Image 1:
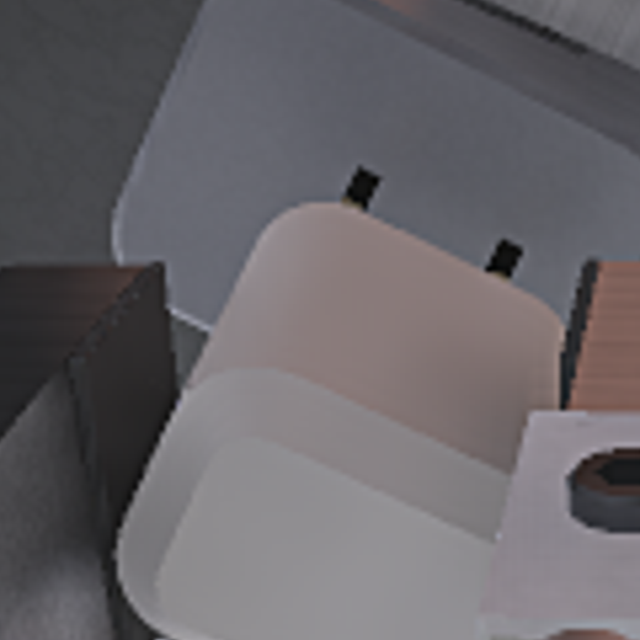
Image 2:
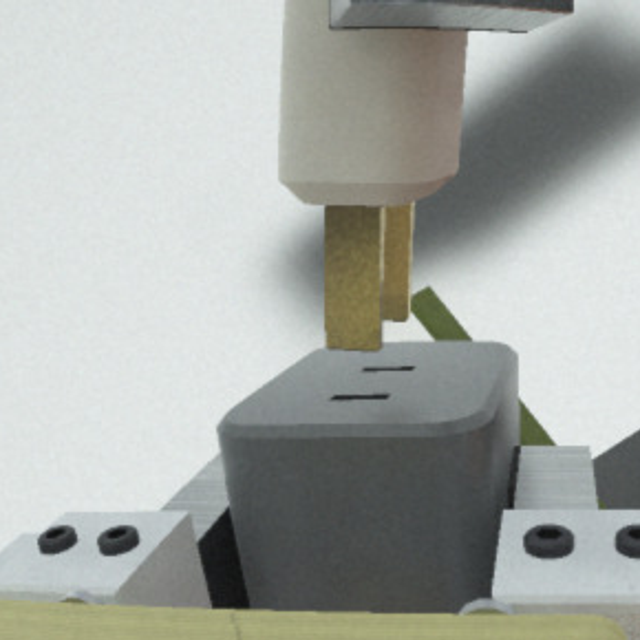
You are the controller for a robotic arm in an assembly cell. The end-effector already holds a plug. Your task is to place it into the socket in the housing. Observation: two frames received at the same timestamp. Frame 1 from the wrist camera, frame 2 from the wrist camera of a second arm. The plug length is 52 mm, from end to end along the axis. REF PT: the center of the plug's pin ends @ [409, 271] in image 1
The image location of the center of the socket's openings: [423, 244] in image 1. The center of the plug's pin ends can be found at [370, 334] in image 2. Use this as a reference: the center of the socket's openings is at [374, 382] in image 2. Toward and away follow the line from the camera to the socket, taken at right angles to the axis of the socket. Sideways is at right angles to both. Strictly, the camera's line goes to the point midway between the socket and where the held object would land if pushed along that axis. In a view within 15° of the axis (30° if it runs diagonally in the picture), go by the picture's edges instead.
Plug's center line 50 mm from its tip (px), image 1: [343, 572]
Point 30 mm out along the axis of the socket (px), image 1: [346, 401]
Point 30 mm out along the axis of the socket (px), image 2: [361, 132]
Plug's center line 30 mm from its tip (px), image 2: [377, 79]
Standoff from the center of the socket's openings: 6.0 mm
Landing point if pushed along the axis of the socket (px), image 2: [373, 382]
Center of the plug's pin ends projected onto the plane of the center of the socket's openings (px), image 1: [422, 245]

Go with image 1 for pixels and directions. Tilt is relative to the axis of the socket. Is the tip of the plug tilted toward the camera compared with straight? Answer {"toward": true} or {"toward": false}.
{"toward": false}

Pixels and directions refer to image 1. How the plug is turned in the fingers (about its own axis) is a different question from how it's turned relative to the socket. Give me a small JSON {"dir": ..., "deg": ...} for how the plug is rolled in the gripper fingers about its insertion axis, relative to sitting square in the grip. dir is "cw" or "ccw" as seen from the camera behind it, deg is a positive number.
{"dir": "cw", "deg": 29.4}

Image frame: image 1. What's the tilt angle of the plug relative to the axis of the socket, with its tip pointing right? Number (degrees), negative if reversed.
-4.2
